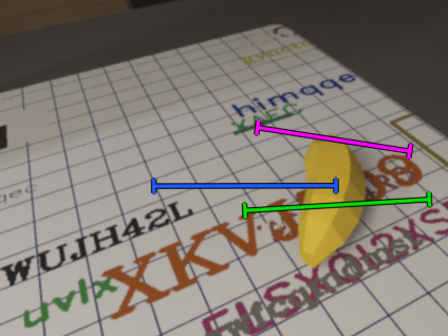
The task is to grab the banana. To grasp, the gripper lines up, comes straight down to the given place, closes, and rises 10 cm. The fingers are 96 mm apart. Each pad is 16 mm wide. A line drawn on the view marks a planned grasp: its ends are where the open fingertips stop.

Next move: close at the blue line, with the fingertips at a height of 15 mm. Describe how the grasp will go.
A finger hits the banana on the way in.
